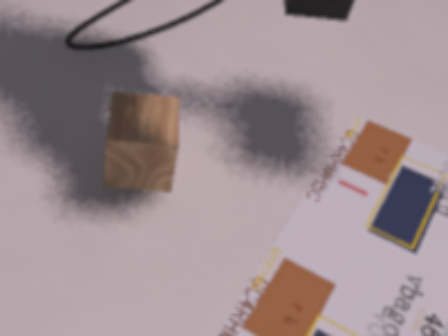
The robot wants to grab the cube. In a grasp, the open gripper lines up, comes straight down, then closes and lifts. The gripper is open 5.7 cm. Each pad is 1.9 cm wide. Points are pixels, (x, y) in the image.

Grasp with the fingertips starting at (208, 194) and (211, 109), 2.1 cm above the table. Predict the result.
The fingers miss it, and close on air.
